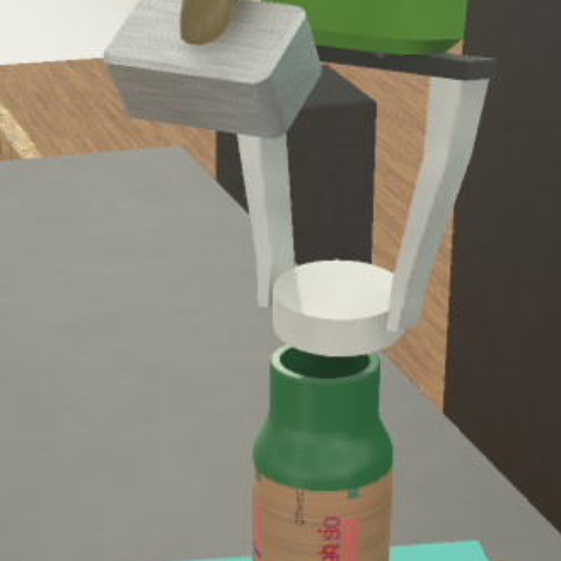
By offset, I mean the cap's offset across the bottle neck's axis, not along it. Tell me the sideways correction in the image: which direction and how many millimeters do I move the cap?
Left, 4 mm
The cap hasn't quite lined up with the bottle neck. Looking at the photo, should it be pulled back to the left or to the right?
It should be pulled back to the left.
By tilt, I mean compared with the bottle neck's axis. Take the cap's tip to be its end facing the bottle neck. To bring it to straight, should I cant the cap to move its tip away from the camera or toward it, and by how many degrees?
Tip toward the camera, 5°
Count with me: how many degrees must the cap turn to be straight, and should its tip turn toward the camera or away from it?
5 degrees, toward the camera.
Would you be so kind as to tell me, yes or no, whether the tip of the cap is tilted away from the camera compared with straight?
Yes
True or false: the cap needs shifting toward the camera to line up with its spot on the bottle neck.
False
